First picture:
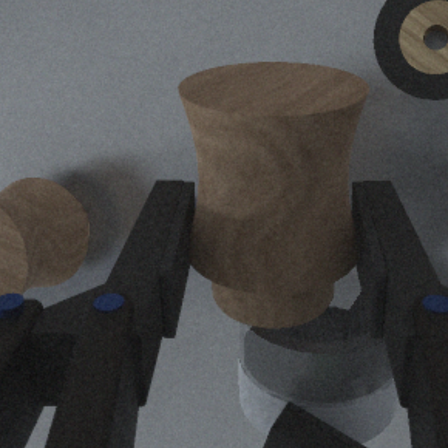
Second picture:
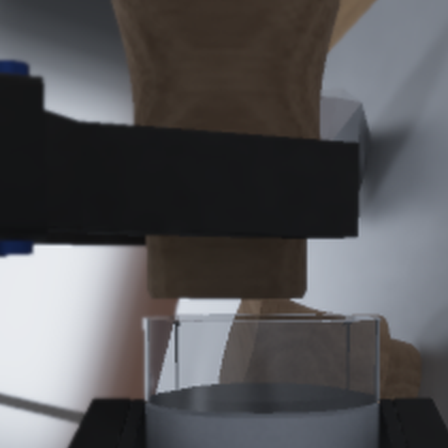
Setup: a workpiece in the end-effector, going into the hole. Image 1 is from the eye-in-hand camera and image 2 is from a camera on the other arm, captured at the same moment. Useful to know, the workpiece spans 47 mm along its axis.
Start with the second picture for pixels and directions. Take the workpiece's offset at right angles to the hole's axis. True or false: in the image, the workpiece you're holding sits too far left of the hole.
True
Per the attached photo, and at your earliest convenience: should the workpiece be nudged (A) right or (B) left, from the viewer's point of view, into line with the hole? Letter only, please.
A
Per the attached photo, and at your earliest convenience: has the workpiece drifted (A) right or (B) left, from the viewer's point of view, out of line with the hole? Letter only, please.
B
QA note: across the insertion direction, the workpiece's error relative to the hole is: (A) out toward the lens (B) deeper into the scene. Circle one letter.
B
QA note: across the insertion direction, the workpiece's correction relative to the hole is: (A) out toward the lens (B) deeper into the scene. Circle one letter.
A
